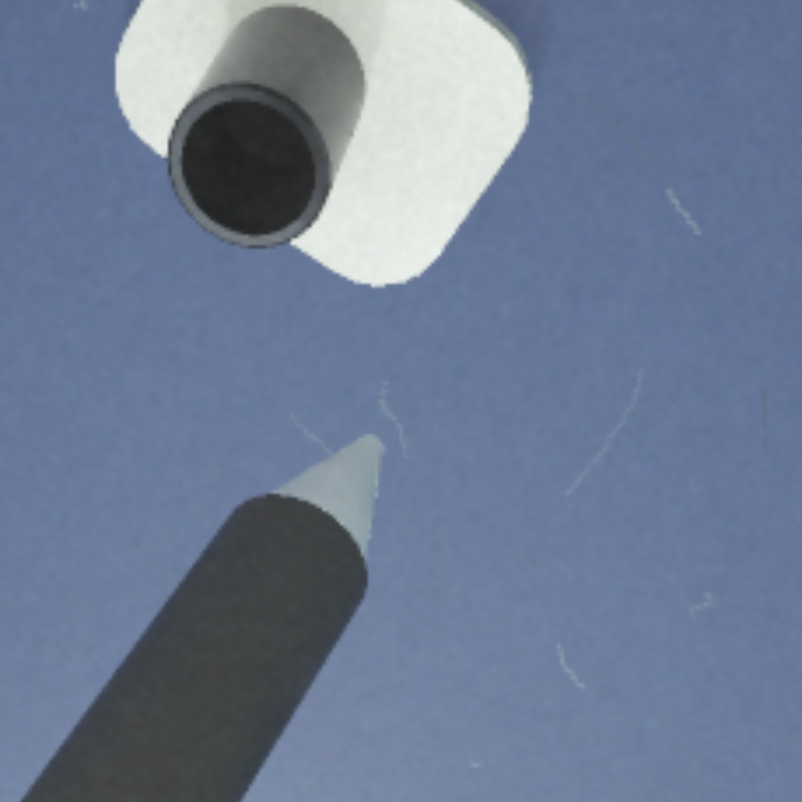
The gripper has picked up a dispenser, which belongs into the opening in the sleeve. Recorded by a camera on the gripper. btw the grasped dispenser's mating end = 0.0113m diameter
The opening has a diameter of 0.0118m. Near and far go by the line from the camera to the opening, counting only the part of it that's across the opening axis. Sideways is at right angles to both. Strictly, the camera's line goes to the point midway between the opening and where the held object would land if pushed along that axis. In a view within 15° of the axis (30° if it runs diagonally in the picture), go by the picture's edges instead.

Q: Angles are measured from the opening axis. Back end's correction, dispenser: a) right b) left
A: a

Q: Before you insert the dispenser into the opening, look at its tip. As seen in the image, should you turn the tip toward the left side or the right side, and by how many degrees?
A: The left side, 10 degrees

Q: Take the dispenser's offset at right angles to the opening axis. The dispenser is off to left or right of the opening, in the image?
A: Right

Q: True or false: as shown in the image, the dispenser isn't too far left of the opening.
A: True

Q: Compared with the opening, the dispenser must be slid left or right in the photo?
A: Left

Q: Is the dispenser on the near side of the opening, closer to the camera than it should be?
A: No

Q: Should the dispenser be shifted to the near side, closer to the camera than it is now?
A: Yes

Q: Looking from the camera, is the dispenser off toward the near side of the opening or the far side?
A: Far side

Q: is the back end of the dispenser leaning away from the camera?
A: yes

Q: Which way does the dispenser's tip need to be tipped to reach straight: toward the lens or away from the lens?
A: Away from the lens, by 9°.
